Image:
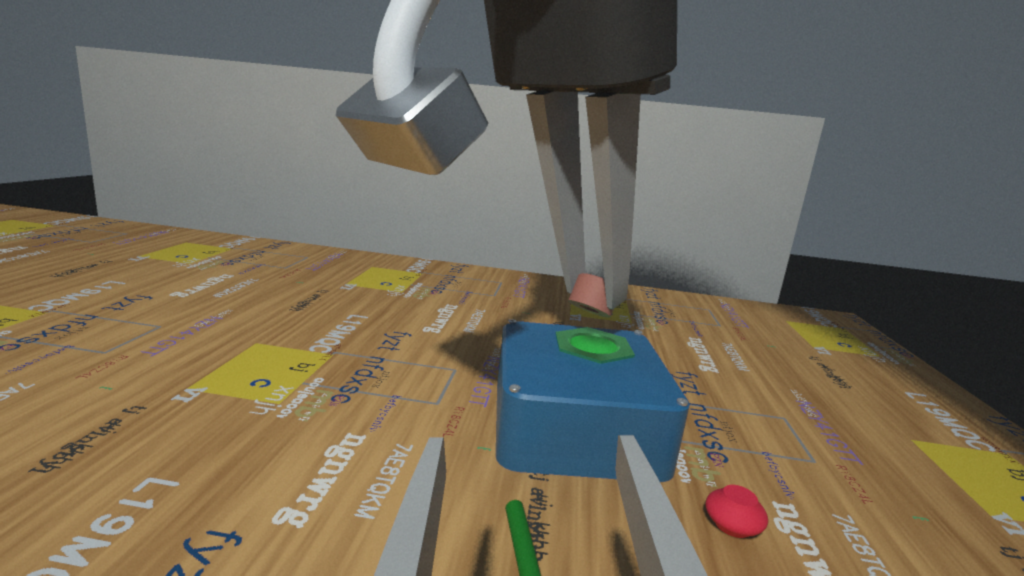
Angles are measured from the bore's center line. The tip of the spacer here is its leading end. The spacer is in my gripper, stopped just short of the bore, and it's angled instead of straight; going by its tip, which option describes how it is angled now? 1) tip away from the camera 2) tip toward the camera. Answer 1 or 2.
2
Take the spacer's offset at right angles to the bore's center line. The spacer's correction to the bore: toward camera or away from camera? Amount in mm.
Toward camera, 8.1 mm.
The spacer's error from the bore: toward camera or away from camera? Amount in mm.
Away from camera, 8.1 mm.
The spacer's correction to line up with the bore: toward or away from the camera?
Toward
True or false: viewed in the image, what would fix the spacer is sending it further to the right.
True
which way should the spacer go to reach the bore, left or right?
right
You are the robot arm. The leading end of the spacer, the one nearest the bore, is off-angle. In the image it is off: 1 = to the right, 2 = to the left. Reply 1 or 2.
2
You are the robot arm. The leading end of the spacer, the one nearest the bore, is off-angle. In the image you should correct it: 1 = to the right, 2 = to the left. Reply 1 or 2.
1
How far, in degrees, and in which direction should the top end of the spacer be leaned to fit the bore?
12° to the left
